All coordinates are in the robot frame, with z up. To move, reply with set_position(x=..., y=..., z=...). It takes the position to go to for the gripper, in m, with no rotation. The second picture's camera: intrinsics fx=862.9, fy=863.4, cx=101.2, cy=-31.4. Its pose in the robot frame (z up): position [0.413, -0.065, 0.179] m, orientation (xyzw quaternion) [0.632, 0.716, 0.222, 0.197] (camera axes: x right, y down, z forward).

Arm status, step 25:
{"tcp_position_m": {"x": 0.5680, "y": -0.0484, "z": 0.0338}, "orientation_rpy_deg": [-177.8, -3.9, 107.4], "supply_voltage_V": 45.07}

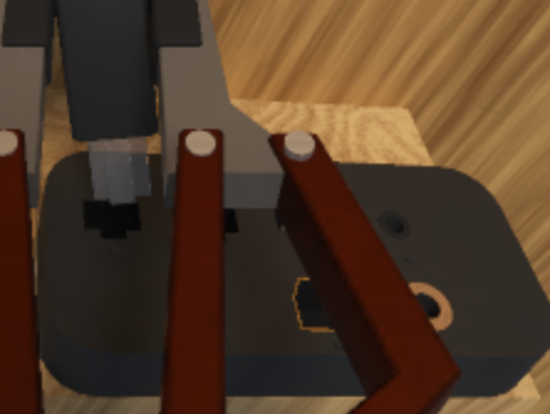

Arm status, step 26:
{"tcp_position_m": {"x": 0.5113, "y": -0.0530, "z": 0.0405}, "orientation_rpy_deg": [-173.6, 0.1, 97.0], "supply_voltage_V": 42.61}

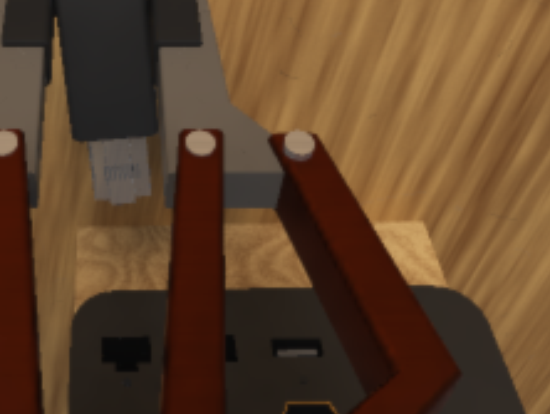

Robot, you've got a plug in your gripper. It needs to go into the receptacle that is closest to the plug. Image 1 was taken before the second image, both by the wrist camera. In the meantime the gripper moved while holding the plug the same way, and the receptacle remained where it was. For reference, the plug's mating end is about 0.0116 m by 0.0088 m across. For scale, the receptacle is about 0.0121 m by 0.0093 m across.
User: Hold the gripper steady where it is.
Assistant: set_position(x=0.5113, y=-0.0530, z=0.0405)
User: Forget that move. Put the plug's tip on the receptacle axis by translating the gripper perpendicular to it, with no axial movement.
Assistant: set_position(x=0.5113, y=-0.0530, z=0.0392)
